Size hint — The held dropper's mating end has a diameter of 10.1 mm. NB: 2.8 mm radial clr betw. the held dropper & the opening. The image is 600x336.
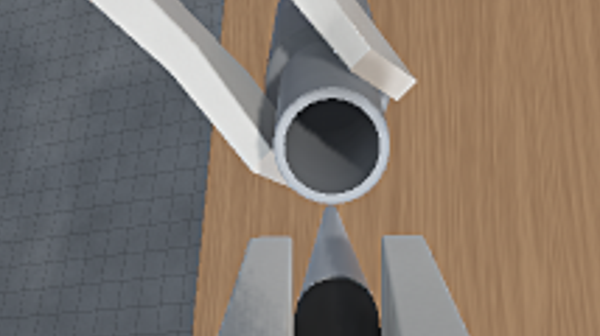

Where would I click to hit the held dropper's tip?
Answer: (330, 211)
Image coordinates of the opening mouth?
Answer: (332, 146)
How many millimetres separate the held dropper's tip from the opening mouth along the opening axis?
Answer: 9 mm
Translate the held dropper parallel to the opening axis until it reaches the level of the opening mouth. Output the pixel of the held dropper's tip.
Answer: (329, 192)
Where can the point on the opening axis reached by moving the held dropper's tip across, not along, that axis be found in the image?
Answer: (333, 163)
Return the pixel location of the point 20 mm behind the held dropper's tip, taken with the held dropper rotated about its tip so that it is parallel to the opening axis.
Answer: (333, 262)
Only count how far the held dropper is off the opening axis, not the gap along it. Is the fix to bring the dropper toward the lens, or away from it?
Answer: Toward the lens, 7 mm.
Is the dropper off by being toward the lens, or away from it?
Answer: Away from the lens, 7 mm.
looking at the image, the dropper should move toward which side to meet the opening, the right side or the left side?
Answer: the right side
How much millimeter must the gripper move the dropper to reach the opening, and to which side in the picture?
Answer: 1 mm to the right
